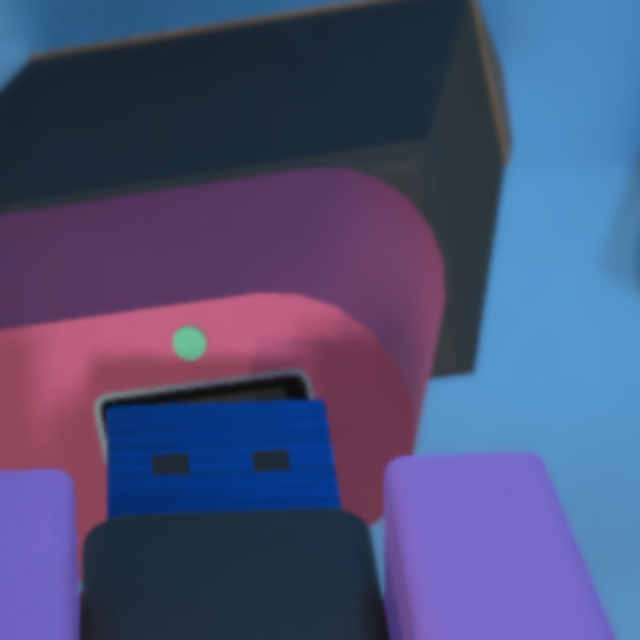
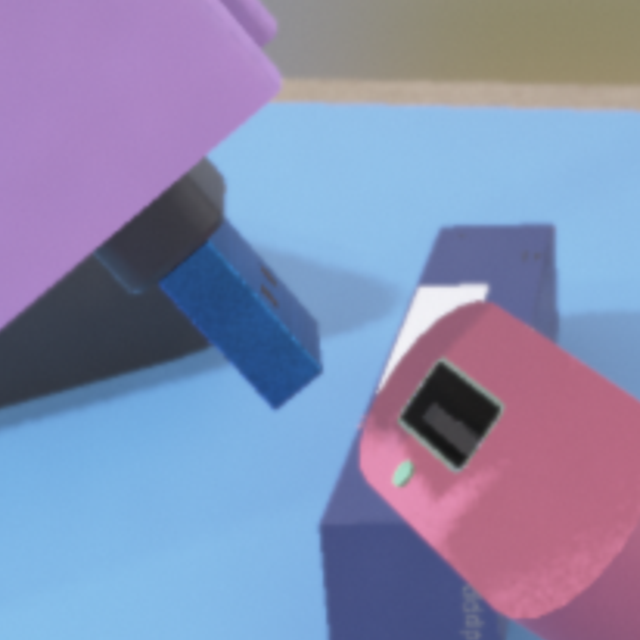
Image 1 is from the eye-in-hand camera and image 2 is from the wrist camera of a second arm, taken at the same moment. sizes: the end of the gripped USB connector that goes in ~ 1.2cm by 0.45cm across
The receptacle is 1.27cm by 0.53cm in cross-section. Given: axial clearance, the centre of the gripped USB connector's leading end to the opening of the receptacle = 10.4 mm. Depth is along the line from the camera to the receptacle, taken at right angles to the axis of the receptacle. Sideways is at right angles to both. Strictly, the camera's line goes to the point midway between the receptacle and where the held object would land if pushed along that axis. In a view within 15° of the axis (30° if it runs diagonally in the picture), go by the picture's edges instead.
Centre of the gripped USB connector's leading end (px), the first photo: (217, 435)
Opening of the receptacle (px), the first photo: (208, 428)
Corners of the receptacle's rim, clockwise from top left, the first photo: (97, 400), (303, 372), (321, 457), (115, 484)
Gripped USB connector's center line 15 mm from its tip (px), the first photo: (230, 616)
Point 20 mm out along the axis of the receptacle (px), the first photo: (143, 583)
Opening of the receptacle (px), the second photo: (449, 413)
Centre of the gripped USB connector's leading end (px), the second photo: (298, 366)
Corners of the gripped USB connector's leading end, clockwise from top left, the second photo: (272, 361), (319, 323), (325, 372), (274, 413)
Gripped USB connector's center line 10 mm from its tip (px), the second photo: (202, 259)
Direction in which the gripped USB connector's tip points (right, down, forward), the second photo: [0.61, 0.70, 0.38]
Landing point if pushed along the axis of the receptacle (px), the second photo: (408, 440)
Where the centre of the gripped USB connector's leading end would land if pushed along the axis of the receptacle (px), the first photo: (245, 366)
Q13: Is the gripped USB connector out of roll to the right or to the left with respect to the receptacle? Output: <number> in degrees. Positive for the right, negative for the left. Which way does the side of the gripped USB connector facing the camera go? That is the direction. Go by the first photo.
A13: +11
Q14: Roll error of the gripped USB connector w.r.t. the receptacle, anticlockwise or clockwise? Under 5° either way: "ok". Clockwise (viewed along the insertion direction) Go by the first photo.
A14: Clockwise
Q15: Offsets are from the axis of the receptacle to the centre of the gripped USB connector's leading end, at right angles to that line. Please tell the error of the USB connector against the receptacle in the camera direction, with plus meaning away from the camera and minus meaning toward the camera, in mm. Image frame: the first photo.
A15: -4.5 mm
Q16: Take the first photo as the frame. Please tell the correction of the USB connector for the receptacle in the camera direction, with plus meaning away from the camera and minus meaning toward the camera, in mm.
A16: +4.5 mm
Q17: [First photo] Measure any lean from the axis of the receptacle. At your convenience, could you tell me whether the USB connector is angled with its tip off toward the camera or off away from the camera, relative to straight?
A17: Toward
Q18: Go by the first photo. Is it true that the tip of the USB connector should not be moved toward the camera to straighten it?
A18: Yes
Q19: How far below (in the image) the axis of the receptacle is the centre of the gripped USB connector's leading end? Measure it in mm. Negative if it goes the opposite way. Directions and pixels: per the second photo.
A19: +3.3
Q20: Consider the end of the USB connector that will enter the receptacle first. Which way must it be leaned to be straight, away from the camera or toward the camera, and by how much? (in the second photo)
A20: Away from the camera, 9°
